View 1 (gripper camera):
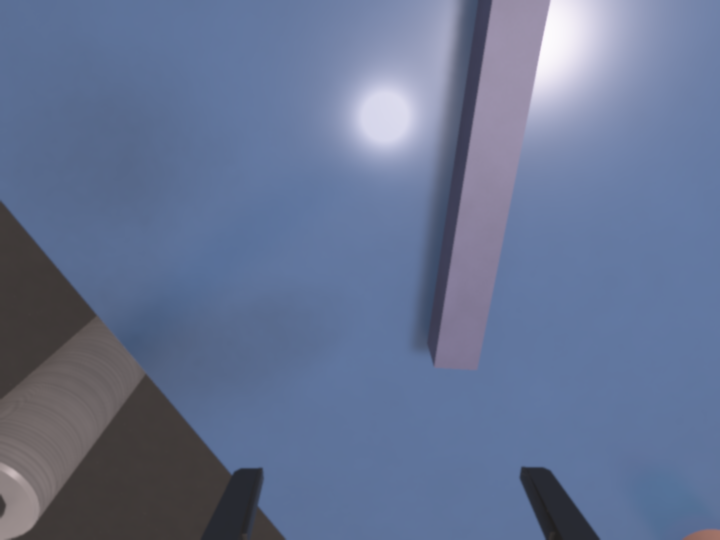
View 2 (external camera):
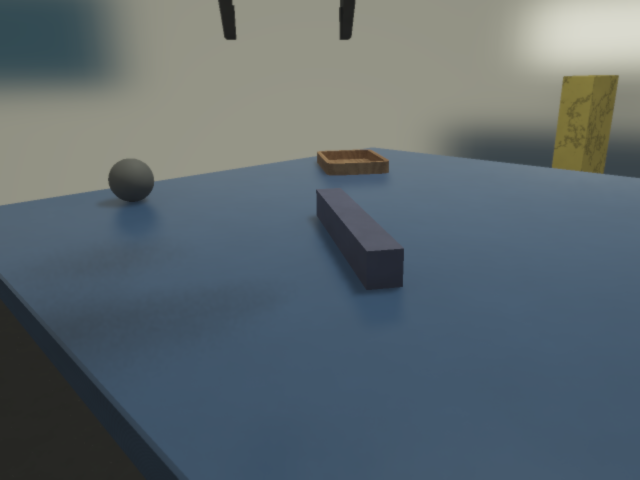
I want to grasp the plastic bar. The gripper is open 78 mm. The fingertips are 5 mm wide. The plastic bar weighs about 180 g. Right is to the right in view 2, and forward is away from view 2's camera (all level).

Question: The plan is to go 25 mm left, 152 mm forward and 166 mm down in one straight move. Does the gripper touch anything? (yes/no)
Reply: yes
